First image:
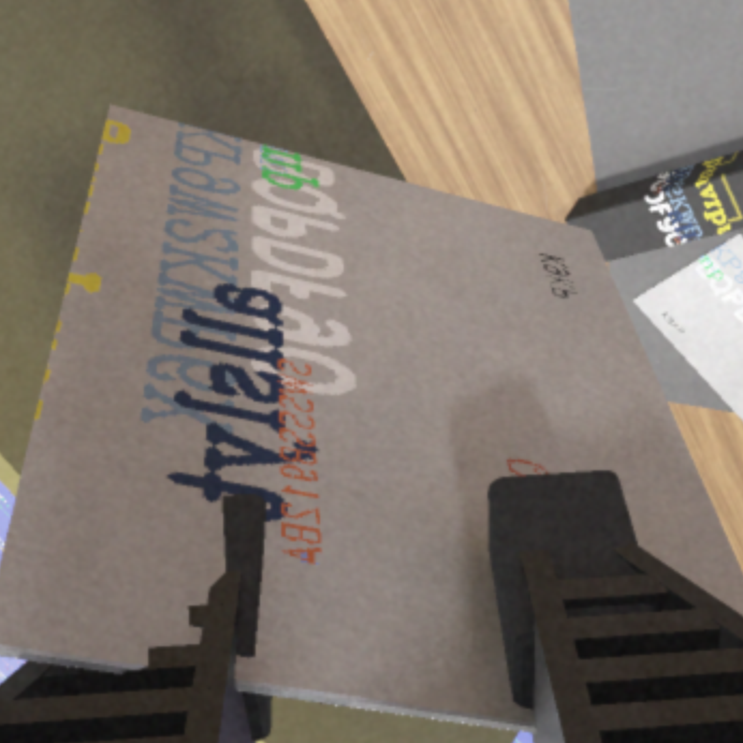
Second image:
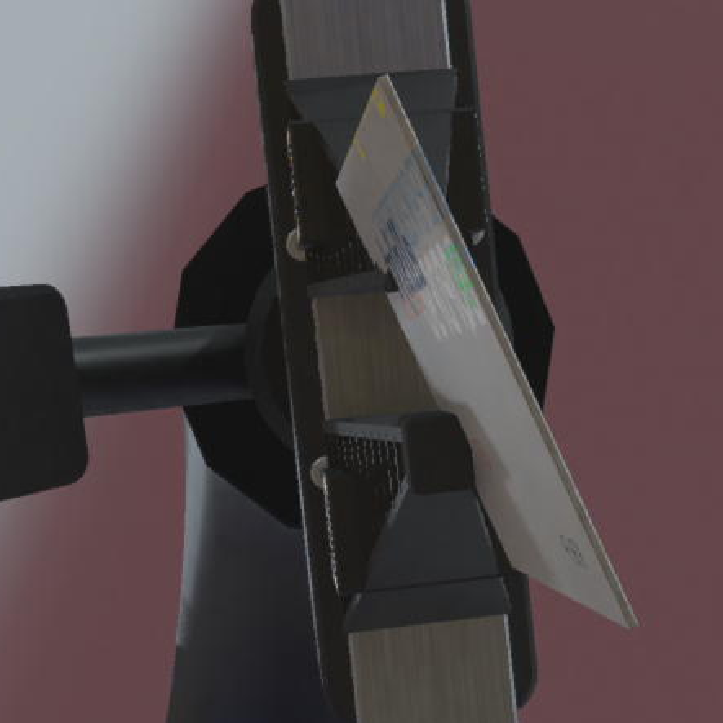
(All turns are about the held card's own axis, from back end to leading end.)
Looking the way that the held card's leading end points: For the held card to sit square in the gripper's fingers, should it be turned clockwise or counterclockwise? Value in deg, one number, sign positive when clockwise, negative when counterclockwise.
-19
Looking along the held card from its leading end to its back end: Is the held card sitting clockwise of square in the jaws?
No
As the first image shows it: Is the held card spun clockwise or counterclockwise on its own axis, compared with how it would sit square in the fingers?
Clockwise
